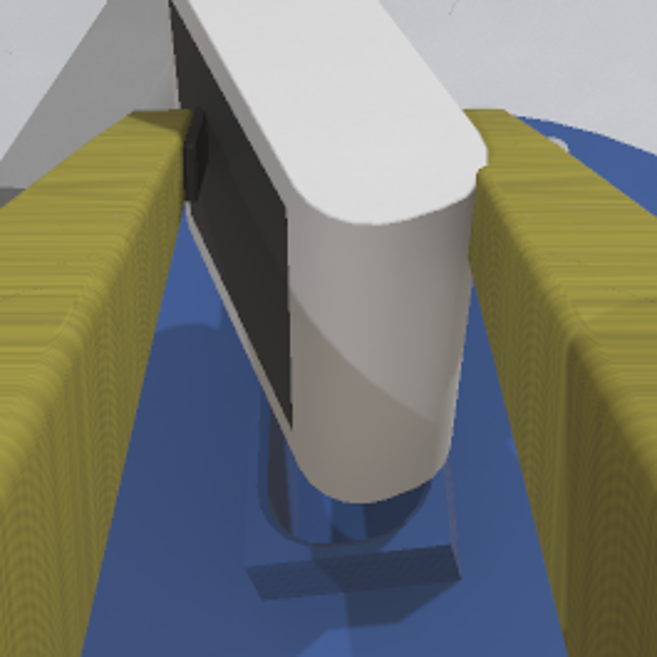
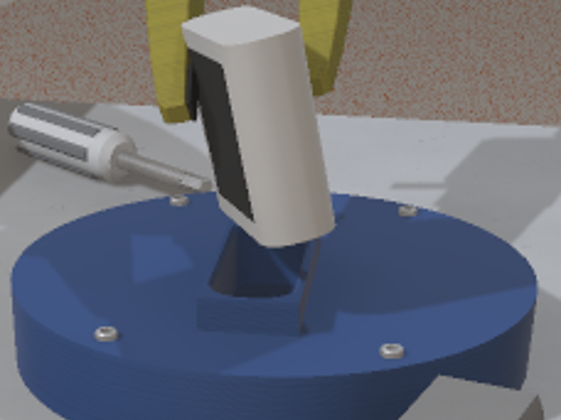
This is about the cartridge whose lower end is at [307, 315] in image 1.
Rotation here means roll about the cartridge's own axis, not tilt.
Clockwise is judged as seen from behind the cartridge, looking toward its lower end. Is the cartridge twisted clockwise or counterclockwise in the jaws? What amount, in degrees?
23° counterclockwise
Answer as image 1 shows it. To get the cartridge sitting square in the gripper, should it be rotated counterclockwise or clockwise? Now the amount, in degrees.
23° clockwise
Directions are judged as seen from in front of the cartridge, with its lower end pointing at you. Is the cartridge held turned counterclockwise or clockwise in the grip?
clockwise
